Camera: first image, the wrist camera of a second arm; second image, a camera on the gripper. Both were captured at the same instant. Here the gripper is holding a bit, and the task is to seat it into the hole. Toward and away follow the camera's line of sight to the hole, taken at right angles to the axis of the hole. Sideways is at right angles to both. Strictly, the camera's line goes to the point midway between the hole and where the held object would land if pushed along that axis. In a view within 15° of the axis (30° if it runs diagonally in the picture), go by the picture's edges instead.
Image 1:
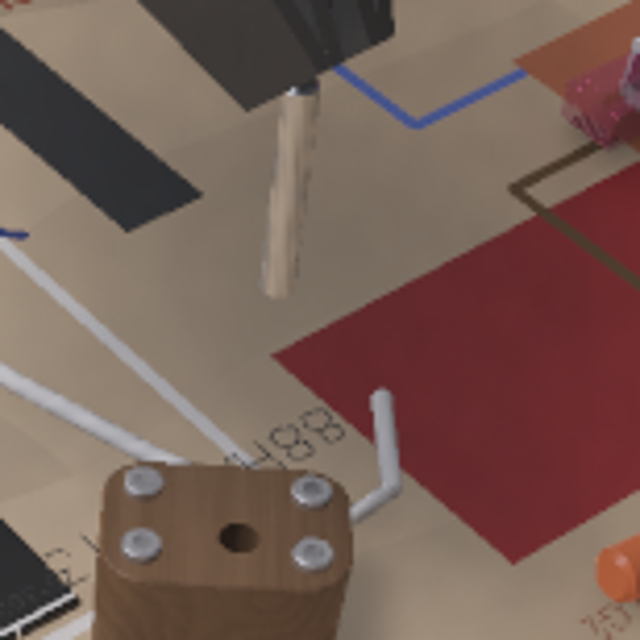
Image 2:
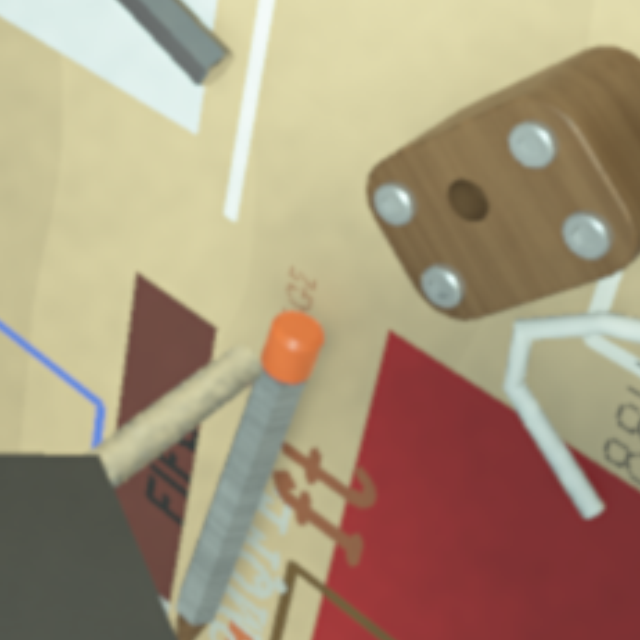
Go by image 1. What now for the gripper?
It's lined up and straight, so push it straight in.
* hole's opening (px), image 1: [239, 538]
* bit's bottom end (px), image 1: [277, 288]
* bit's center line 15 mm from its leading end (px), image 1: [290, 182]
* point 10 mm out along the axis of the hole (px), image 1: [248, 484]
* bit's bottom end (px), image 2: [248, 361]
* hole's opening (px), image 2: [467, 200]
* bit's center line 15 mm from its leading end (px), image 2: [152, 432]
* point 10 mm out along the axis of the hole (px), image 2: [420, 234]
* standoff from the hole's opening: 41.9 mm
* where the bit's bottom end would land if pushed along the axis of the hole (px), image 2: [470, 201]
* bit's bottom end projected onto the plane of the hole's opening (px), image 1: [236, 537]
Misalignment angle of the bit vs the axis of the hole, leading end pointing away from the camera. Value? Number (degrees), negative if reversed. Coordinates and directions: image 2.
+2
